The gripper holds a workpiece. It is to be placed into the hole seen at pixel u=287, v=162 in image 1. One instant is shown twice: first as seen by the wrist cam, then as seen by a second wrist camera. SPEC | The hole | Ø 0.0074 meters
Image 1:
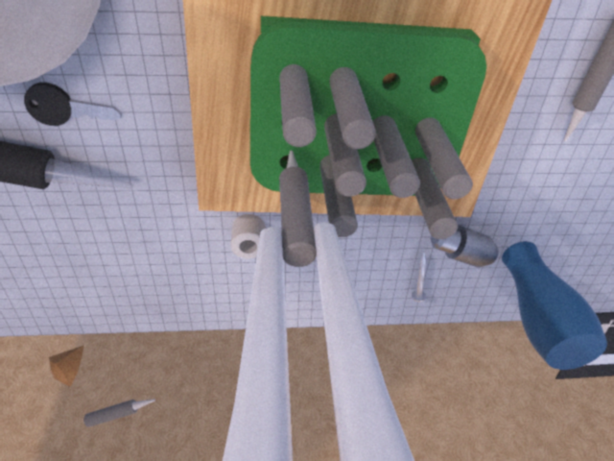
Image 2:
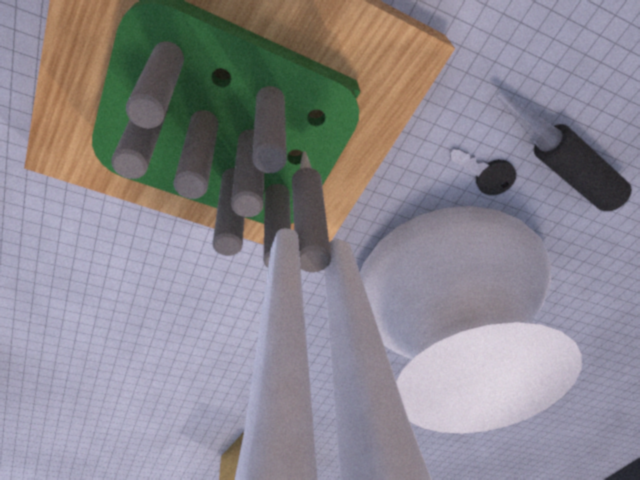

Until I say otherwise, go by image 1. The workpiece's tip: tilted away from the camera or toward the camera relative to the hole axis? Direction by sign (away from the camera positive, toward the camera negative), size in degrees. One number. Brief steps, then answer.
Tip at [291, 151]
50 mm back along its center line: [297, 229]
If it were straight, that would be at [297, 229]
The difference has a component of 0.0 px toward the camera
At about 2.27 px/mm, that's 0.0 / 2.27 = 0.0 mm
Its tail end leans asin(0.0 / 50) = 0° that way
Answer: 0
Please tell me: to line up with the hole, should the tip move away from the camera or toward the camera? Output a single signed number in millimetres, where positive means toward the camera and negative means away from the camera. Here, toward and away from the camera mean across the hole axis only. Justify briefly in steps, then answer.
Image 1: tip at [291, 151], hole at [287, 162]
Image 2: tip at [304, 152], hole at [316, 117]
Let g be the gap along the axis, d the offset away from image 1's camera, and s the offset to the right in image 1
s ≈ 1.9 mm
In image 1 it looks -4.2 mm out along the axis: 0.54 g + 0.84 d - 0.01 s = -4.2
In image 2 it looks 12.5 mm out along the axis: 0.46 g - 0.8 d - 0.39 s = 12.5
Solving: g = 9.5 mm, d = -11.1 mm
Answer: -11.1
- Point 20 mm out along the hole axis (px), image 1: [289, 188]
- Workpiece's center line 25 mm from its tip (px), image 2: [307, 188]
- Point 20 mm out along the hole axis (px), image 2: [319, 143]
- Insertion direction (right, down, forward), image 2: [-0.07, -0.65, 0.76]
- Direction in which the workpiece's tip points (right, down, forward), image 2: [-0.07, -0.65, 0.76]
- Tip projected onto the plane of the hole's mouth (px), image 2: [303, 140]
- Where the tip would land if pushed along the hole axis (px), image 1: [290, 140]
